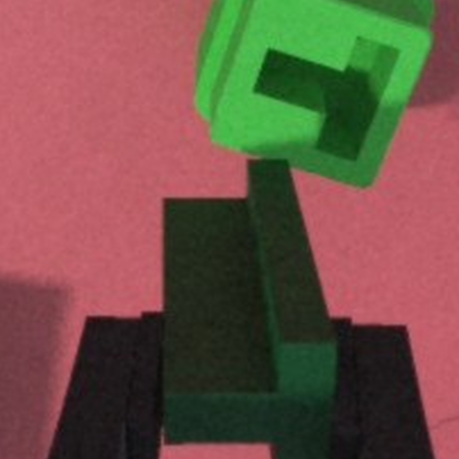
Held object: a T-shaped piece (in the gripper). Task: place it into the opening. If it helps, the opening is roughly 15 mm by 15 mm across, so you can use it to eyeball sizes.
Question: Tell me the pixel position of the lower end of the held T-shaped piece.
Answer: (224, 217)
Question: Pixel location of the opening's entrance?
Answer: (319, 88)
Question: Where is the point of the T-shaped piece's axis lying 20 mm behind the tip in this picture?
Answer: (233, 293)
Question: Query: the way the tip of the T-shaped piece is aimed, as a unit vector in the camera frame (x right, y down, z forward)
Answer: [-0.04, -0.41, 0.91]
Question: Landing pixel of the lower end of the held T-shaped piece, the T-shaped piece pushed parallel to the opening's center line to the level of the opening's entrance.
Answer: (223, 172)
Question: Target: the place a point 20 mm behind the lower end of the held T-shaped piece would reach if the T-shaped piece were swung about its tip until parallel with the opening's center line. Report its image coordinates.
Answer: (224, 301)
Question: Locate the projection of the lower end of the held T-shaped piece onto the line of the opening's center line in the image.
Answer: (327, 128)
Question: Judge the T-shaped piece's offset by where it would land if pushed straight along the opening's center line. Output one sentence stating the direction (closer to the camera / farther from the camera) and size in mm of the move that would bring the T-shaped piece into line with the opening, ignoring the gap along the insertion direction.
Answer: Move it 9.4 mm closer to the camera.
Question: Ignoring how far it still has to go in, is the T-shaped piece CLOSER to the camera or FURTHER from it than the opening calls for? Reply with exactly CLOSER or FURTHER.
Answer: FURTHER
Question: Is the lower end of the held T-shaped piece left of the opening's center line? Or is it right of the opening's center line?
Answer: Left
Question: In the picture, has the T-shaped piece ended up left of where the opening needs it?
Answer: Yes
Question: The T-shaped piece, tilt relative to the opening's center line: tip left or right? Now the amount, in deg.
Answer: 3 deg left
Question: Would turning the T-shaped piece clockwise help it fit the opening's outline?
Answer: Yes.
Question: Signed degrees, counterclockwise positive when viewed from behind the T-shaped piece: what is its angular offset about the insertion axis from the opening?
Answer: +17
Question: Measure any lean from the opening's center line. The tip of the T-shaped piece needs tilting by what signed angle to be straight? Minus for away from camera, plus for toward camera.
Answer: +2°
